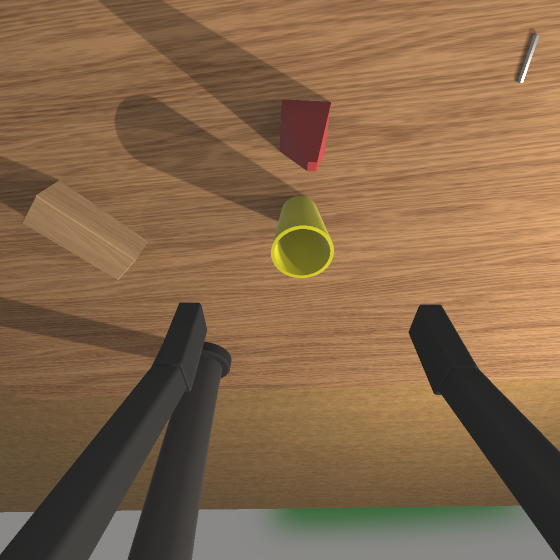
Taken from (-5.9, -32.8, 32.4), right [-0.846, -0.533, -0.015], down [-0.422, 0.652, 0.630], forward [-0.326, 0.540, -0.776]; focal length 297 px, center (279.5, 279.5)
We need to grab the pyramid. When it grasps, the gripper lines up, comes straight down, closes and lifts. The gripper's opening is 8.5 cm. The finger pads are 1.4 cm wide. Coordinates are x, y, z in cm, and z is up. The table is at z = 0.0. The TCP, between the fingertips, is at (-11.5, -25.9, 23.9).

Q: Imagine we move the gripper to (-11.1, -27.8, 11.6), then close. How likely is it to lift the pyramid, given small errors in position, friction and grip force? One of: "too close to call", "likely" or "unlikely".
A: too close to call

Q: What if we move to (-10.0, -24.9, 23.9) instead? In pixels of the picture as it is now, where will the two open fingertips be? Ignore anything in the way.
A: (162, 316) and (369, 318)

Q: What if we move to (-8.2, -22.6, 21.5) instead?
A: (127, 294) and (298, 296)
